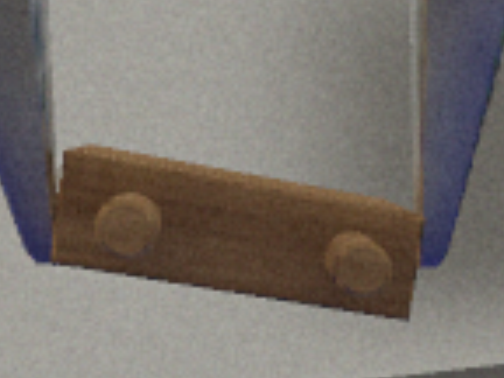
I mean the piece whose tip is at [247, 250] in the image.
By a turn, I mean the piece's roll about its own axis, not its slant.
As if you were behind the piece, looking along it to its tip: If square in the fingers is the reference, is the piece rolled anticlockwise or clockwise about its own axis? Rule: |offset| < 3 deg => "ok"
anticlockwise

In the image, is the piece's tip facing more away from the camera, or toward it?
toward

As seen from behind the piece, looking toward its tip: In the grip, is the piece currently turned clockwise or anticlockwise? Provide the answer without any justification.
anticlockwise

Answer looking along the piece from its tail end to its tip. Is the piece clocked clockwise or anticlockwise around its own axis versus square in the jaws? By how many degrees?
anticlockwise, 9.5 deg
